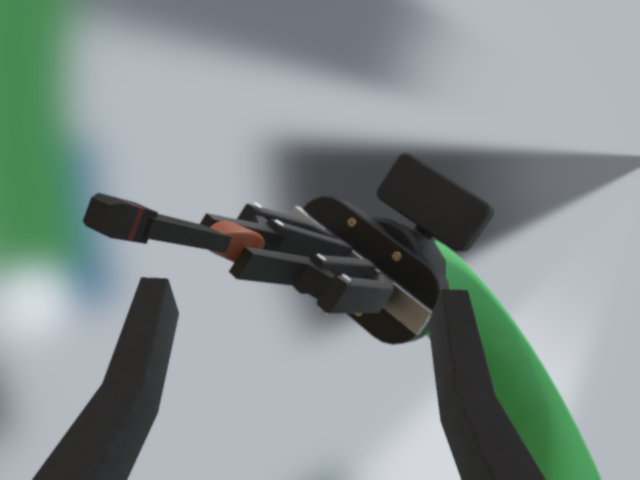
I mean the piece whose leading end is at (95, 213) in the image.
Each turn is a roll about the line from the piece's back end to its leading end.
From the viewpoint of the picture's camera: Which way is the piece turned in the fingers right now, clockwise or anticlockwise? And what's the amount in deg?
Anticlockwise, 15°
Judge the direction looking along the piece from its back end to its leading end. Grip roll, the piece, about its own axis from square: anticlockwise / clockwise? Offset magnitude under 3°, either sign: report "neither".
Clockwise
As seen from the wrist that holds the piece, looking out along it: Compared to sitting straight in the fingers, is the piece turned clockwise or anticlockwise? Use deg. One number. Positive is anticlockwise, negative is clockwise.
-15
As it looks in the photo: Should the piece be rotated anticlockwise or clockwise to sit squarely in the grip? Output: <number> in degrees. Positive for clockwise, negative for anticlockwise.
15
